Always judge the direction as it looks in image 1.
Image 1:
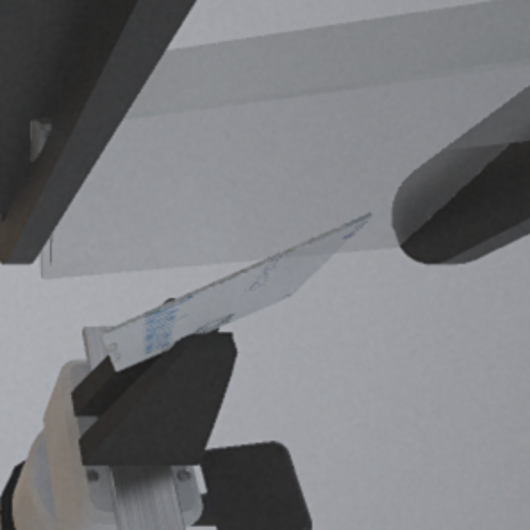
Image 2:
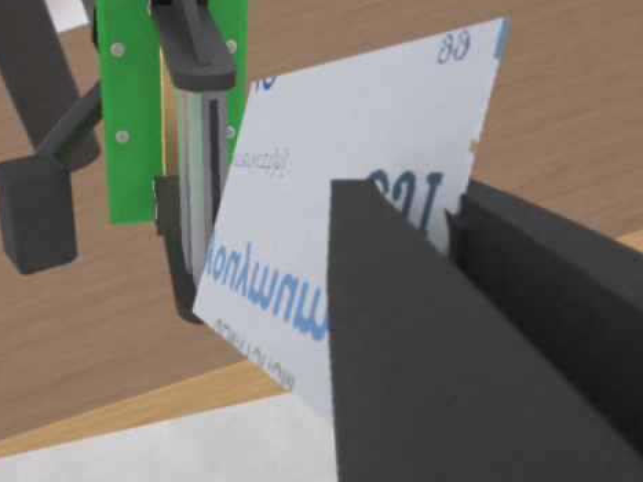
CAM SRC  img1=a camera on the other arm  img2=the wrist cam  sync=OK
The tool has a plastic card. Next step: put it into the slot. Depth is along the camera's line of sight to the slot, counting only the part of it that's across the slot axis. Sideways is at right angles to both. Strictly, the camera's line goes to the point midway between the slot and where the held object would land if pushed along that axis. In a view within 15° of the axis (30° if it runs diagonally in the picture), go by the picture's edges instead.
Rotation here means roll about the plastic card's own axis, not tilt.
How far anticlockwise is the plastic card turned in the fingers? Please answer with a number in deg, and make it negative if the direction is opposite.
16
